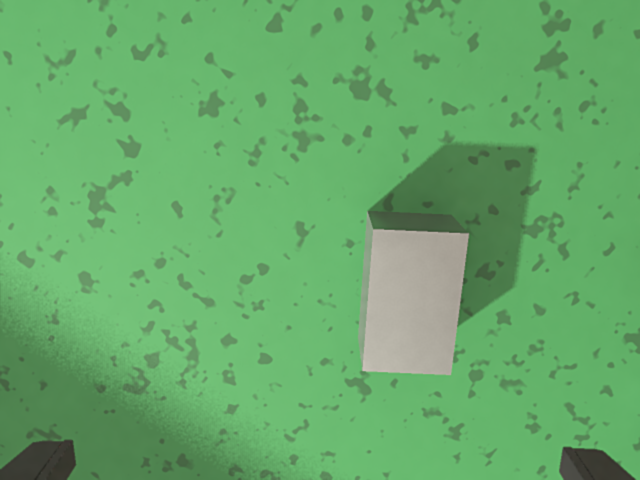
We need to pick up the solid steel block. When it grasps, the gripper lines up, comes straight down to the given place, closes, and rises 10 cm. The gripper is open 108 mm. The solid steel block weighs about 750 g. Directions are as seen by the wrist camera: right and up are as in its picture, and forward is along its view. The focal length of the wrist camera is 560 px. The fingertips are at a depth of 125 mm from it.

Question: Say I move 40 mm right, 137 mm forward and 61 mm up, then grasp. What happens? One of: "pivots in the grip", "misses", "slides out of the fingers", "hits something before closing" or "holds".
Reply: slides out of the fingers

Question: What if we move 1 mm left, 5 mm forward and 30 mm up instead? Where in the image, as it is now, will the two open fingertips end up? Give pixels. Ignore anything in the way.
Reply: [82, 313] and [548, 319]
